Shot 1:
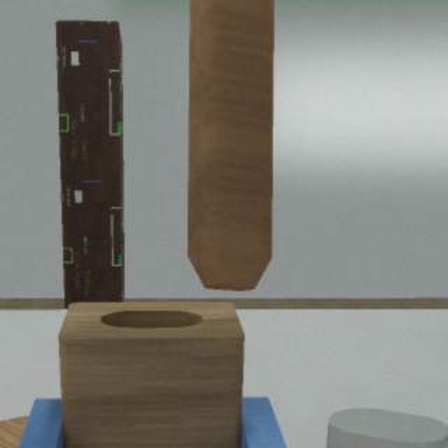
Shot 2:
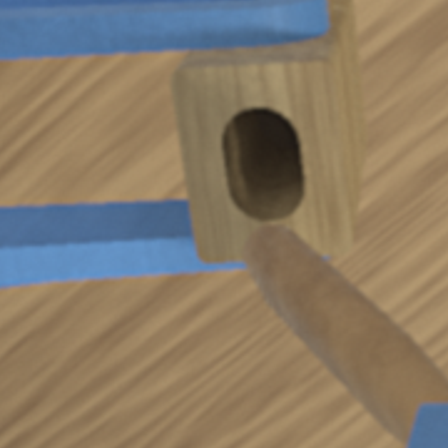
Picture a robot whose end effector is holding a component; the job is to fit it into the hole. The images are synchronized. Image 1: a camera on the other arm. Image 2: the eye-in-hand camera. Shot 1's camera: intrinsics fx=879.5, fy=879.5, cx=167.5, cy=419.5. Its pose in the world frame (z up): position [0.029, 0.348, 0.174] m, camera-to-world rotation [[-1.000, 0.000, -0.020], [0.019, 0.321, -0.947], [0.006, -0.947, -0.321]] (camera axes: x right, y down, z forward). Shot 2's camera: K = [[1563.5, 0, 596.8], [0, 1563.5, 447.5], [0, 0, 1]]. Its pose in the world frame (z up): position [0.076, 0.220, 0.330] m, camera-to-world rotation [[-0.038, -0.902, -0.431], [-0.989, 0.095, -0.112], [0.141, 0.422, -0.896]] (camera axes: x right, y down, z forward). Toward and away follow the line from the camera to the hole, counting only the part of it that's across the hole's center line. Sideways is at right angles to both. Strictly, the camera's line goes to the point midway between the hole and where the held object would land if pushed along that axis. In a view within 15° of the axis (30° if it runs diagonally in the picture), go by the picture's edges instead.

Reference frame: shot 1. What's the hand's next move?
Tilt the component's rear end 21° towards the camera, pivoting on its leading end. Turn it 21° clockwise, as seen from its rear end. Shift the component 10.1 mm left. Then push it straight in.
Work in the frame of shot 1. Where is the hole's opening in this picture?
(151, 318)
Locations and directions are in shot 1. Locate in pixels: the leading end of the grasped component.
(229, 287)
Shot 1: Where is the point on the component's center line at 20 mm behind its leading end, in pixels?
(231, 133)
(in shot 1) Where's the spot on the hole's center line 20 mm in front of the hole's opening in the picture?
(150, 159)
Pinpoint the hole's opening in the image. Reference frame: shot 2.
(263, 165)
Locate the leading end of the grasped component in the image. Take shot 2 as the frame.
(271, 259)
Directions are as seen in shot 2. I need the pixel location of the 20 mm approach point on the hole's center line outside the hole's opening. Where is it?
(245, 214)
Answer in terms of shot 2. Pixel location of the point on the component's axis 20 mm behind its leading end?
(326, 313)
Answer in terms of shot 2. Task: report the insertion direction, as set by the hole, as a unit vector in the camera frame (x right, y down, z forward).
[-0.10, -0.42, 0.90]
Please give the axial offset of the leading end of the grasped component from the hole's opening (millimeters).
4.1
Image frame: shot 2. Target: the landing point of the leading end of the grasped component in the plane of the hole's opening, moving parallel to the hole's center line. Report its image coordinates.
(275, 249)
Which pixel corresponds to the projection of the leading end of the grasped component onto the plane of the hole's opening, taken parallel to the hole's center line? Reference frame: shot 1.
(228, 318)
